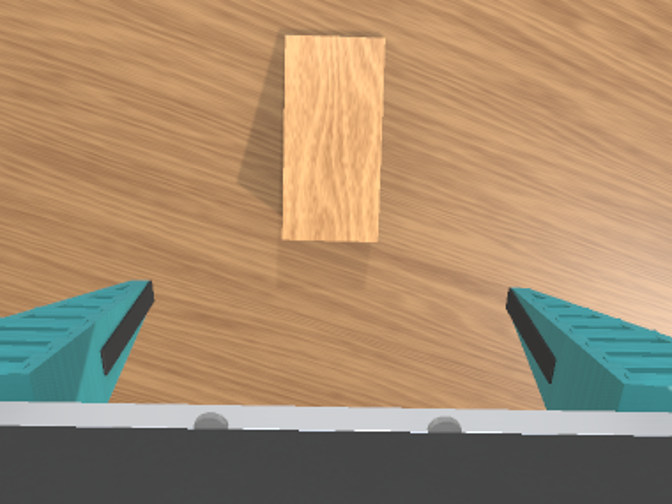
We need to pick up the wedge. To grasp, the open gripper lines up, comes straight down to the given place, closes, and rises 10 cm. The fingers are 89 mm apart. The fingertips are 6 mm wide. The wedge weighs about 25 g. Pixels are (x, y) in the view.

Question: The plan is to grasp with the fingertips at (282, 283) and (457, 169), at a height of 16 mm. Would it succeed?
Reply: No
